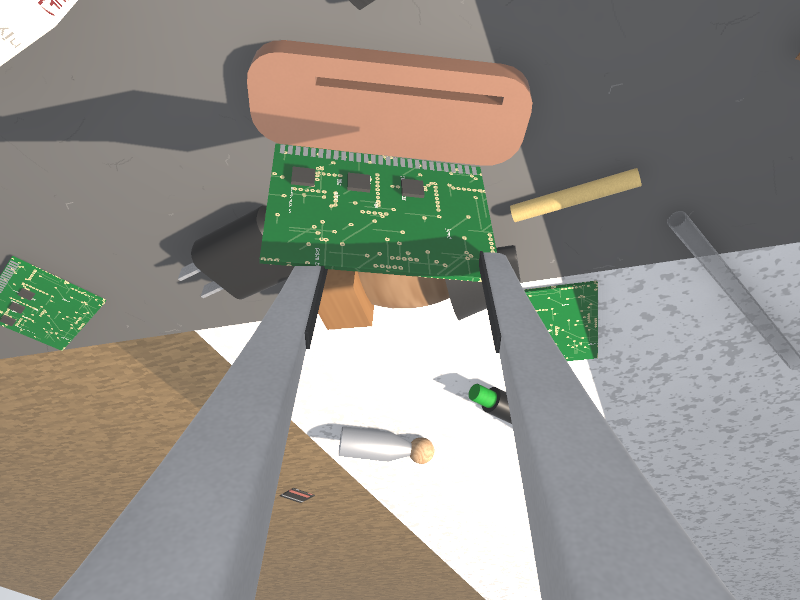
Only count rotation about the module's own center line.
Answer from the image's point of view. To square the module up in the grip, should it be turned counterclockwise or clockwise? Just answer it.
Counterclockwise
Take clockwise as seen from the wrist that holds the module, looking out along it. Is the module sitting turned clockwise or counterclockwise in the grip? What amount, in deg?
10° clockwise
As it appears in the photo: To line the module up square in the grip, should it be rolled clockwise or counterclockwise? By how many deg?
10° counterclockwise
